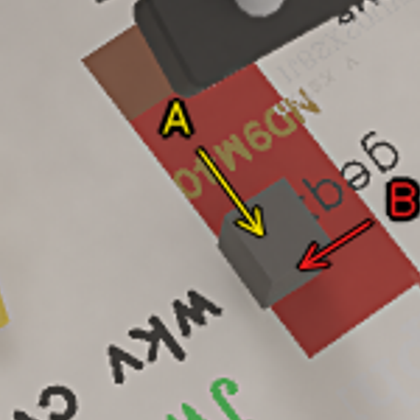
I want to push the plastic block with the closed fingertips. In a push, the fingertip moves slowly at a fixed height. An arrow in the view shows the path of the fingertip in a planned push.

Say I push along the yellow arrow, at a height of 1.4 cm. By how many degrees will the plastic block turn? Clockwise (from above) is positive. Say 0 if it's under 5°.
0
